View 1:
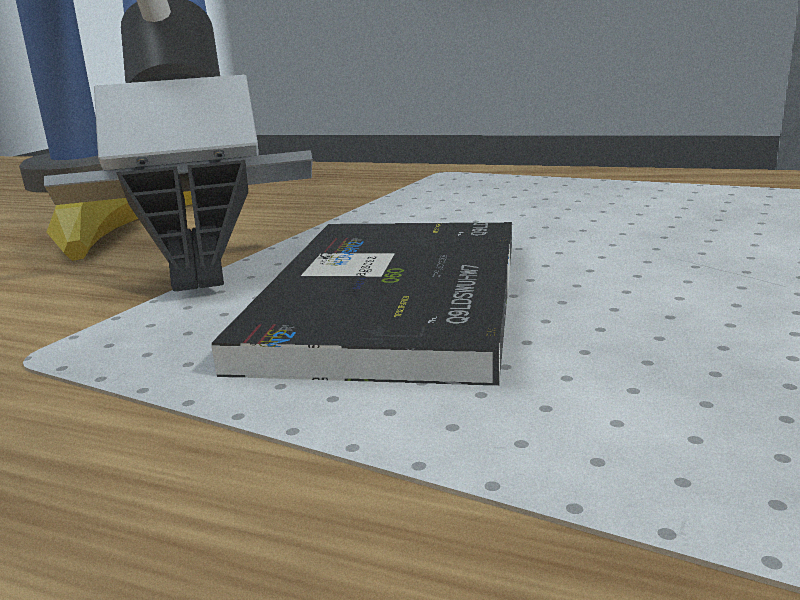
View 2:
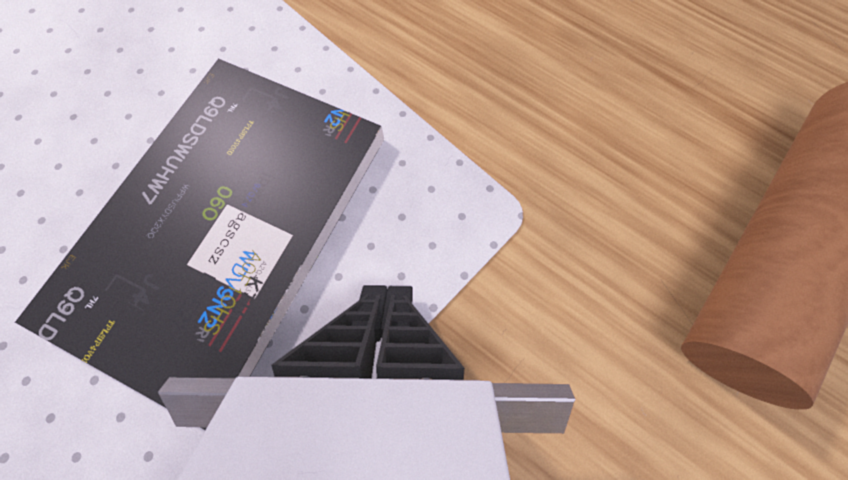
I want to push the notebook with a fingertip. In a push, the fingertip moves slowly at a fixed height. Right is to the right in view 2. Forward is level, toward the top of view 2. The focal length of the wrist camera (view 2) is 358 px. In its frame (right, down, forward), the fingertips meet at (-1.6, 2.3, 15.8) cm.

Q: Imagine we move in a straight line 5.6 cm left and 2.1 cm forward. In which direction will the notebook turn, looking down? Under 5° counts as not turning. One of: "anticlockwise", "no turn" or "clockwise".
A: no turn
